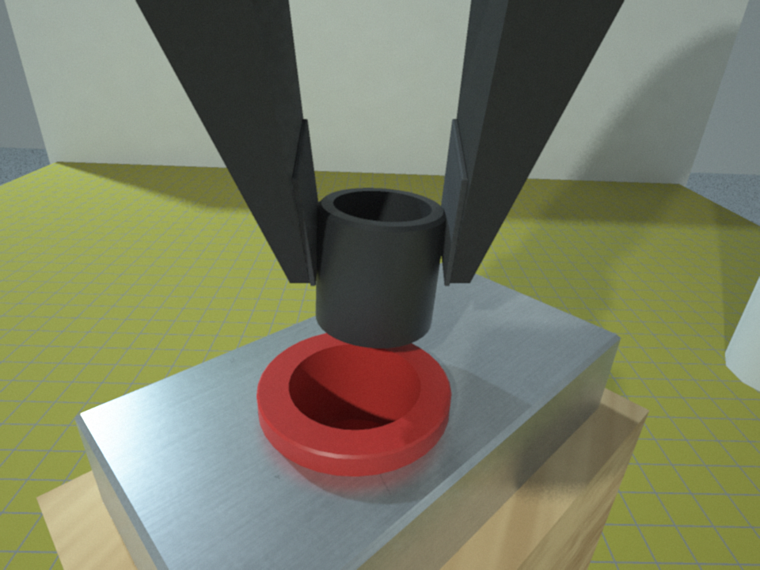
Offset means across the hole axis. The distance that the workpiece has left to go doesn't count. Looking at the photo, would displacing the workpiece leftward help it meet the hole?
Yes

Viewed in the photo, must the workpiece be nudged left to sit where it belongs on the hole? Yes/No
Yes

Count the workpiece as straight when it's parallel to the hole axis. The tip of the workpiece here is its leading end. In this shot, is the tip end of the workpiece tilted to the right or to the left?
It's tilted to the left.

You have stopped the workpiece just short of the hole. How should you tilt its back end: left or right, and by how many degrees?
Left, 2°

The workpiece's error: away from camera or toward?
Away from the camera.

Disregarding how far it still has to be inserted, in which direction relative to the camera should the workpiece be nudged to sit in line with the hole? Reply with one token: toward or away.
toward

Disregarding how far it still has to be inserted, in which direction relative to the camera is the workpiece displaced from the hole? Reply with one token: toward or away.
away
